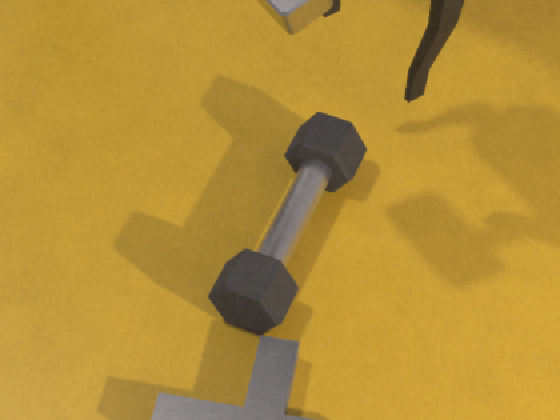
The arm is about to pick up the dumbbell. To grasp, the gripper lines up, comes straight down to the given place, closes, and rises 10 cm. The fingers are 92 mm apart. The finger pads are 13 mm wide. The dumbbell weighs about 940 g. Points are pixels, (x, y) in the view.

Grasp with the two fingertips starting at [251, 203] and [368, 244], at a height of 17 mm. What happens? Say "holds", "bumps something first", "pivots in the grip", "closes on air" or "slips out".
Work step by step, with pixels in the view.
Way in: clear.
The fingers overlap it by 19 mm from their tips.
Width at the pads: 23 mm
Once gripped, the pads press on it head-on.
Weight: about 940 g
Center of mass: [291, 219], 6 mm horizontally from the middle of where it's gripped
The pads can hold that.
Answer: holds
